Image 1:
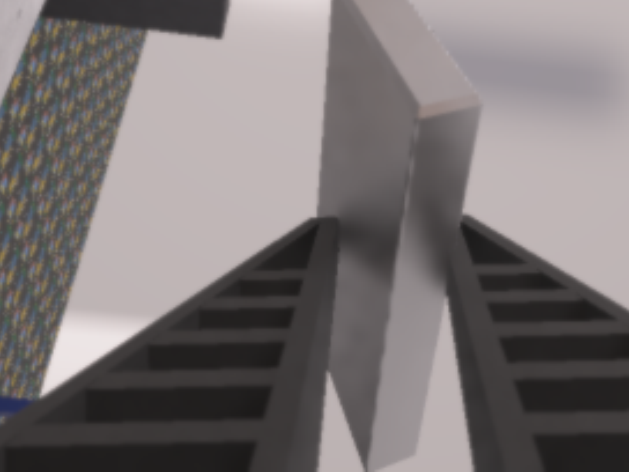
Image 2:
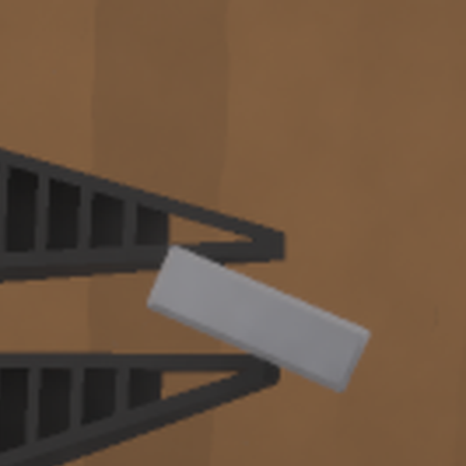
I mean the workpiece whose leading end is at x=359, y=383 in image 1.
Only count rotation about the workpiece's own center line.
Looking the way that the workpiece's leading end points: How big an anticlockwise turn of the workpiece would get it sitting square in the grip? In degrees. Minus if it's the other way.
-22

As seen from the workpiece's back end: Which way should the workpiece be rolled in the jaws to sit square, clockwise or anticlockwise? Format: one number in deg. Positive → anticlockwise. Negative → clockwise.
-22

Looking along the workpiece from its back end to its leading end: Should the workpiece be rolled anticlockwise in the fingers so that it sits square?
no
